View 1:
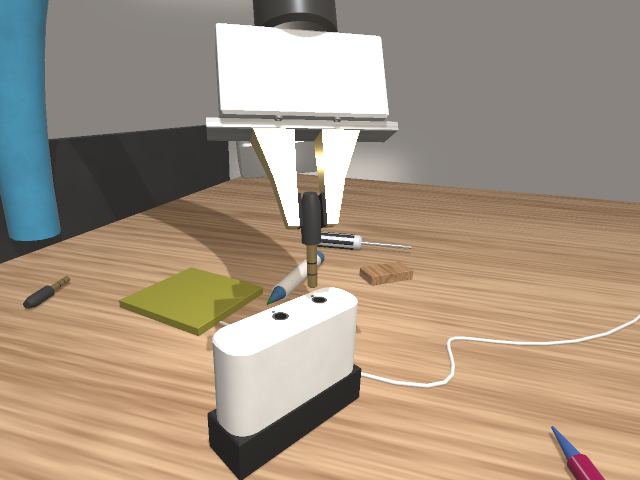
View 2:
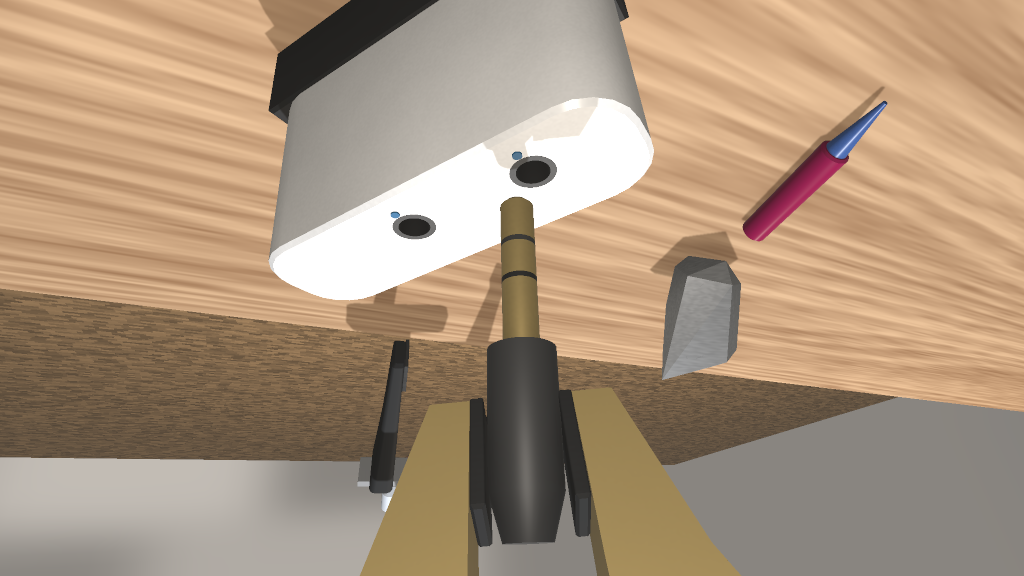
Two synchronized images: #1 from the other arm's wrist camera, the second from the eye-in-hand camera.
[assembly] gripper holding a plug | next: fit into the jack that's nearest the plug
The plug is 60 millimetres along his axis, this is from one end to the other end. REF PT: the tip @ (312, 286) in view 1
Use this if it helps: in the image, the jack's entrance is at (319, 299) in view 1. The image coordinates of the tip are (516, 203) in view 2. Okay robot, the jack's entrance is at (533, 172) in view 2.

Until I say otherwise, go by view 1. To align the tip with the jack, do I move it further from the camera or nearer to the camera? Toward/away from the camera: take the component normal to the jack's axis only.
Nearer
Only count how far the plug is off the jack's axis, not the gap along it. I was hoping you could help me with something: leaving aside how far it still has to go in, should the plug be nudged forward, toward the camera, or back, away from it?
forward
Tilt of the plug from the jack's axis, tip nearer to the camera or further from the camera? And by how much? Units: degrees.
2° further
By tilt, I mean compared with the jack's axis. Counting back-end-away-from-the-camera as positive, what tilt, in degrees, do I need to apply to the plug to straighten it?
2 degrees
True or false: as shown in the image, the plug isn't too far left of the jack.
False
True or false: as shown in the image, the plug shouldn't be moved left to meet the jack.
True
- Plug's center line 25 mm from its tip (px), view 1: (311, 249)
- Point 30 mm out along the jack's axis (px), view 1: (320, 255)
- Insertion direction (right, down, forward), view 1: [-0.03, 0.94, 0.33]
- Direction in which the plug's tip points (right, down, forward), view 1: [0.02, 0.93, 0.36]
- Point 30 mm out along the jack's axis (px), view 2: (550, 303)
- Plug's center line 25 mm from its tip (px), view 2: (520, 322)
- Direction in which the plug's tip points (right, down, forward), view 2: [-0.03, -0.90, 0.44]
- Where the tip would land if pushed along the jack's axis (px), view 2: (512, 168)
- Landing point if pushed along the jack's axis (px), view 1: (312, 299)
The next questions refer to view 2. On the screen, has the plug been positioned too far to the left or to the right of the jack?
It has been positioned too far to the left.
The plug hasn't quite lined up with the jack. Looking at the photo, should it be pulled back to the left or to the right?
It should be pulled back to the right.
